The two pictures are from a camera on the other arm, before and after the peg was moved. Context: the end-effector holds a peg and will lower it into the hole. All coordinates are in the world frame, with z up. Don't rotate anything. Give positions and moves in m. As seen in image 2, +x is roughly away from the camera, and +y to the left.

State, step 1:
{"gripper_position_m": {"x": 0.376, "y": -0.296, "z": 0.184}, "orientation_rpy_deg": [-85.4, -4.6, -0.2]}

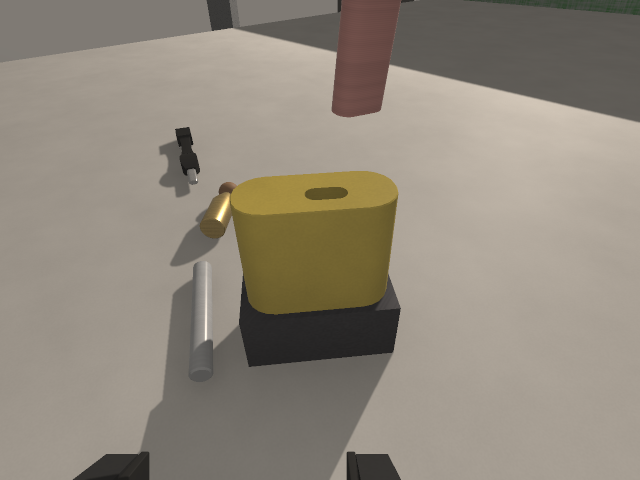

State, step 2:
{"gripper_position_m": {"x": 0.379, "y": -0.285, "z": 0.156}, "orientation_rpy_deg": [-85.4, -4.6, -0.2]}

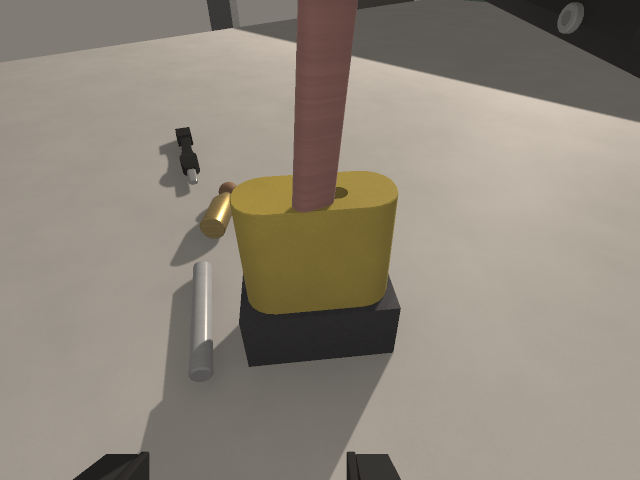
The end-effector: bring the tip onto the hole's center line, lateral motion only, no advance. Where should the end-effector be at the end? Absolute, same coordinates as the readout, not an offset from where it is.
{"x": 0.385, "y": -0.290, "z": 0.156}
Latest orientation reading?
[-85.4, -4.6, -0.2]
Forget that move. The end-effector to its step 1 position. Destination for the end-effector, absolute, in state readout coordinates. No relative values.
{"x": 0.376, "y": -0.296, "z": 0.184}
